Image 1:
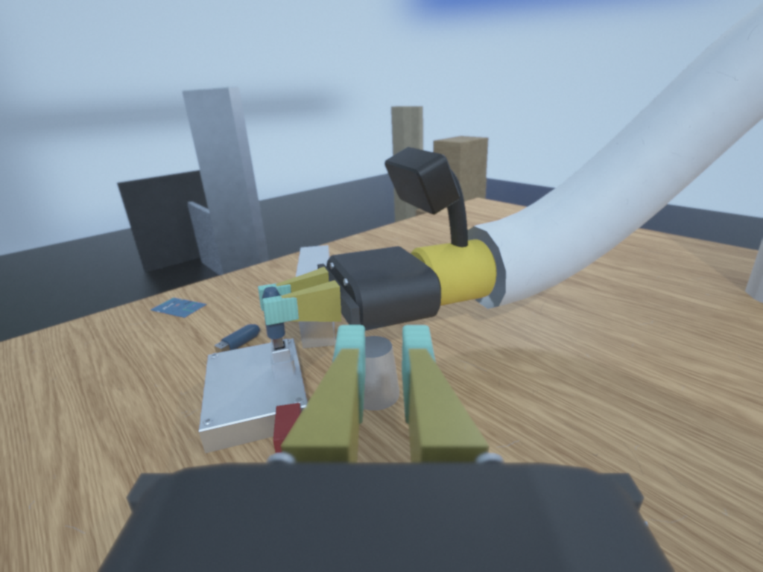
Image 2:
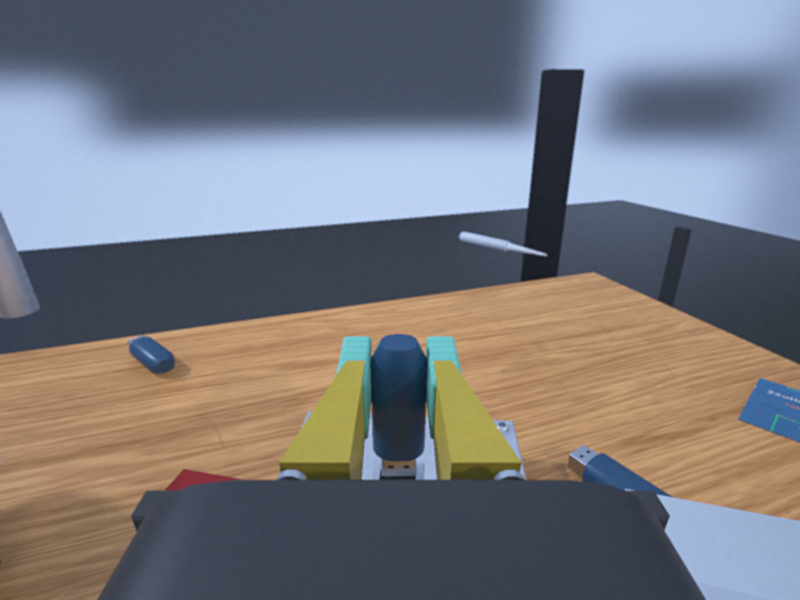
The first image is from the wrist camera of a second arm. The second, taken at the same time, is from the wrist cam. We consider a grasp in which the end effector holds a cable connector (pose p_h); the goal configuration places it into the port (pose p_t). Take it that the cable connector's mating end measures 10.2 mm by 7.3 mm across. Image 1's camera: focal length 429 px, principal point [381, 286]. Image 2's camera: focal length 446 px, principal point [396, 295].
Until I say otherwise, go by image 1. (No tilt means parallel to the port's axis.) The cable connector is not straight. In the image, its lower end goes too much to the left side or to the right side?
left
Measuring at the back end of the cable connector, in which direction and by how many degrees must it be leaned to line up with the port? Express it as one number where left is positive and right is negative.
+3°
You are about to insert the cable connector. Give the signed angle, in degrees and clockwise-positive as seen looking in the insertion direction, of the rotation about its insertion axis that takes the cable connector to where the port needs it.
+5°
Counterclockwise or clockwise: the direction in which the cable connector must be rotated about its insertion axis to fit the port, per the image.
clockwise
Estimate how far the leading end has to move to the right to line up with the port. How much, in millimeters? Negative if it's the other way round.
+1.4
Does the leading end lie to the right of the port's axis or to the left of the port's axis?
Left
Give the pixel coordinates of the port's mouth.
[279, 345]
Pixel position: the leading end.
[277, 344]
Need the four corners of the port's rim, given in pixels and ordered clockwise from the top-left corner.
[273, 342], [284, 340], [285, 348], [274, 350]
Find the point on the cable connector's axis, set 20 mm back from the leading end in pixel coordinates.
[274, 319]
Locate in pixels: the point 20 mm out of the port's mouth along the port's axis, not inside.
[275, 321]
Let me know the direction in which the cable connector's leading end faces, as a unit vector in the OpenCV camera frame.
[0.01, 0.92, 0.40]
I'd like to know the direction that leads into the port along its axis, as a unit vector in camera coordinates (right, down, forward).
[0.05, 0.90, 0.43]
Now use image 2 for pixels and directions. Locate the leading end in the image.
[398, 467]
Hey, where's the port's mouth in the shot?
[398, 474]
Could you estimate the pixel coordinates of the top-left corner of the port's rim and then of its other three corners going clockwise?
[381, 463], [416, 465], [415, 485], [378, 483]
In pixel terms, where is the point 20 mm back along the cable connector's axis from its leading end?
[398, 414]
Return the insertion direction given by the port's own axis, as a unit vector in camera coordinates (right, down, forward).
[0.01, 0.92, 0.38]
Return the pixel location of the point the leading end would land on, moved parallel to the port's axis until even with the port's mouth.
[398, 470]
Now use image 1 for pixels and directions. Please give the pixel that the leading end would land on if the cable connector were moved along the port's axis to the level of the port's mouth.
[277, 345]
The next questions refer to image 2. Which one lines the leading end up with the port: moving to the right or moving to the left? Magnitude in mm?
0.2 mm left
